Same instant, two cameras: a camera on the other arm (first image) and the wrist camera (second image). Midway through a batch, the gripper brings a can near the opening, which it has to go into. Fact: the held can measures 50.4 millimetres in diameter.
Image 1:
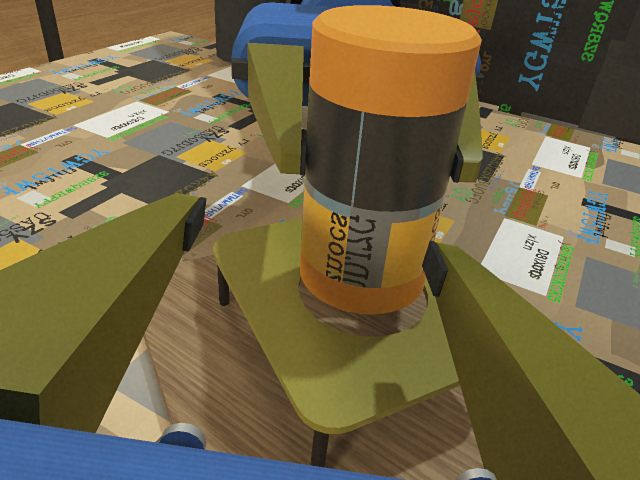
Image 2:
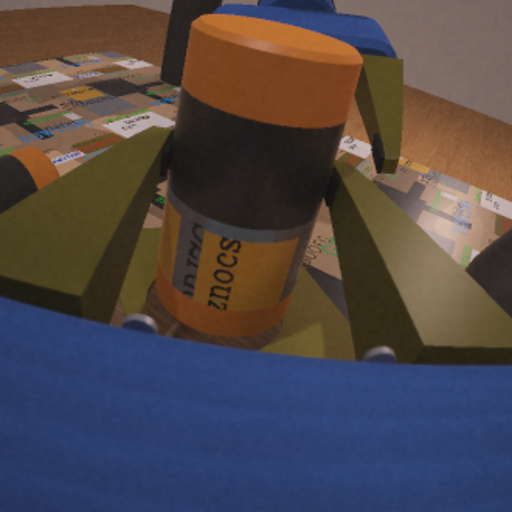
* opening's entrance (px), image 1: (363, 289)
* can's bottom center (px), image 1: (361, 274)
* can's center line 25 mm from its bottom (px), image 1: (368, 223)
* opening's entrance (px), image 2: (215, 304)
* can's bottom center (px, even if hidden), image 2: (222, 291)
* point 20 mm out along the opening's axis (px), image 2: (223, 264)
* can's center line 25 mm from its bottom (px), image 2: (233, 238)
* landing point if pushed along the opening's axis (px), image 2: (219, 305)
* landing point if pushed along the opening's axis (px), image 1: (359, 288)
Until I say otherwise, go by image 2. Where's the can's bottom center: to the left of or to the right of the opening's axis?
right
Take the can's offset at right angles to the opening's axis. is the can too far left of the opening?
no
